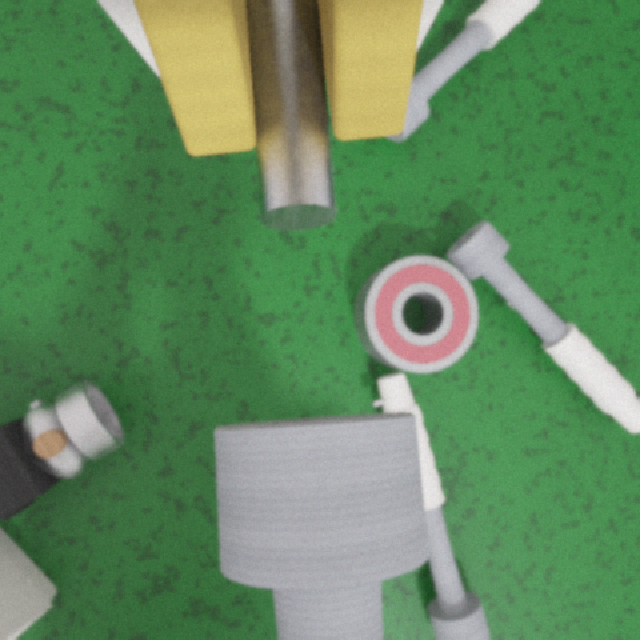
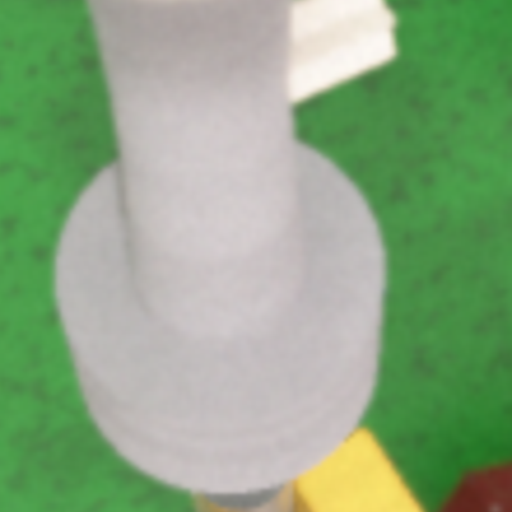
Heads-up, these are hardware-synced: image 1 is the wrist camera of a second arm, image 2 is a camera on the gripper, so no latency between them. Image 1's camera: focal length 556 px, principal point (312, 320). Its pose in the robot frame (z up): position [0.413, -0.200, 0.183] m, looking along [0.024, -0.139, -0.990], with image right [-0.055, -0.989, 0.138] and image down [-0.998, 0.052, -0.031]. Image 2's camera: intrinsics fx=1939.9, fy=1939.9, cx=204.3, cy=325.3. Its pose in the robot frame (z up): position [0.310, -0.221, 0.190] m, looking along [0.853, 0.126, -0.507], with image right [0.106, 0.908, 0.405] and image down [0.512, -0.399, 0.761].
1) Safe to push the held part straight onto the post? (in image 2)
Yes. It's lined up and straight, so slide it straight on.
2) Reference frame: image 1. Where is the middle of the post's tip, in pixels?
(298, 218)
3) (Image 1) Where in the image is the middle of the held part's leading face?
(315, 419)
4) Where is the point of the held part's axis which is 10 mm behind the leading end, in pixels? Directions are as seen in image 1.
(323, 541)
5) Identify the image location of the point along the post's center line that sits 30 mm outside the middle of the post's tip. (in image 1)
(324, 566)
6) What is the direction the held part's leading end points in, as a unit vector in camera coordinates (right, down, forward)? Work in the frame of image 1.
[-0.07, -0.98, 0.16]
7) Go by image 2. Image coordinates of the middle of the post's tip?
(240, 459)
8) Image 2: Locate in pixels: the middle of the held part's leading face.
(227, 353)
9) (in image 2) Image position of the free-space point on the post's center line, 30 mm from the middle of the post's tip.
(221, 261)
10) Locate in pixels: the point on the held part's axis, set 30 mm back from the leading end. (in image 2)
(200, 78)
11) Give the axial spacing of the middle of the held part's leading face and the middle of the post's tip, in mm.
18.0 mm
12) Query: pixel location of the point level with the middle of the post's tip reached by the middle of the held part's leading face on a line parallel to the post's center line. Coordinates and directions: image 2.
(237, 460)
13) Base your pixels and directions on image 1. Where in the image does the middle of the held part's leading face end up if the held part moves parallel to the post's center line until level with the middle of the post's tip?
(300, 218)
